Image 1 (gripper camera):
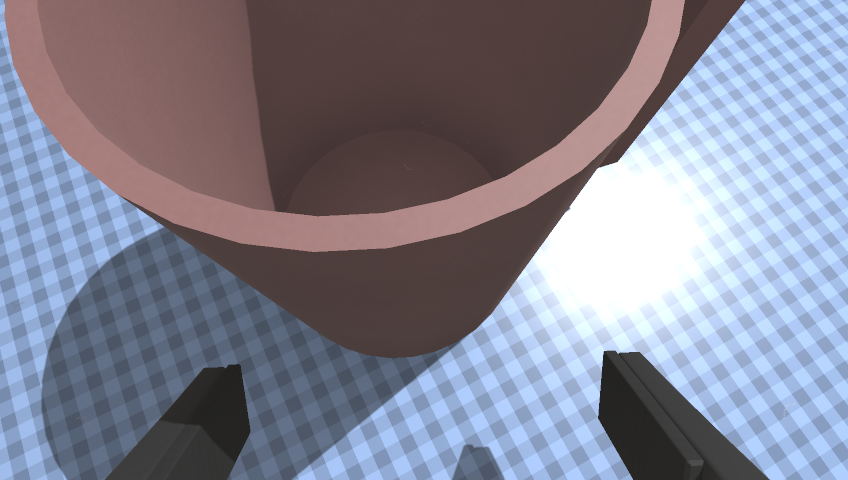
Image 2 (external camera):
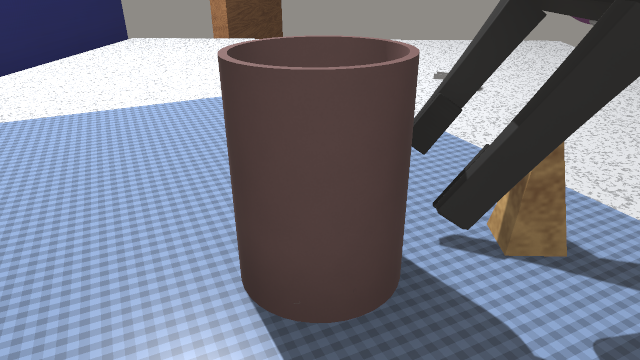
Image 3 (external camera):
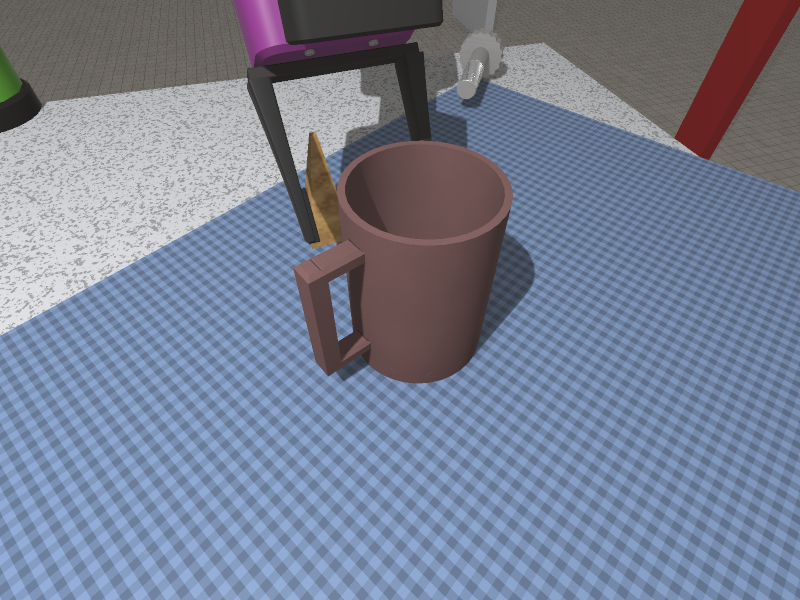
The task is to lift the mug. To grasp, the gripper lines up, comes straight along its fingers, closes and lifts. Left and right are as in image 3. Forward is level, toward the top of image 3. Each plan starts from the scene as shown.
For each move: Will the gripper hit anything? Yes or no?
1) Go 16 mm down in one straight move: No
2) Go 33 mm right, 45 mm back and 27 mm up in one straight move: Yes
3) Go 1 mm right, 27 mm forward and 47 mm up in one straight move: No
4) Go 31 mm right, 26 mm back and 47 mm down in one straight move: Yes
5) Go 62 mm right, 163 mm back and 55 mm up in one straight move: Yes
